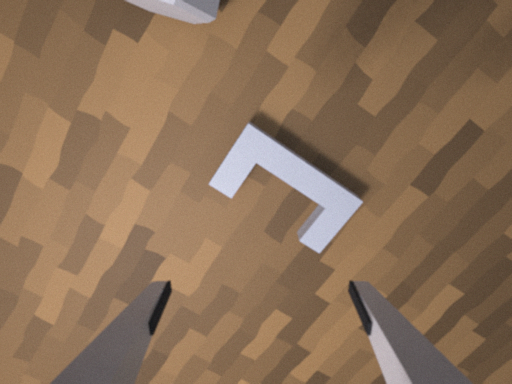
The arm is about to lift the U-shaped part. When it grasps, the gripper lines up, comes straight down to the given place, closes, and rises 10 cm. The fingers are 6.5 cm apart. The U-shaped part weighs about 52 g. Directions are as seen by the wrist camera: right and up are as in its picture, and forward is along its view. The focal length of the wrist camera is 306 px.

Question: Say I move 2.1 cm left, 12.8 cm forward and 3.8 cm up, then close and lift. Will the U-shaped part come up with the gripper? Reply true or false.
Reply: false
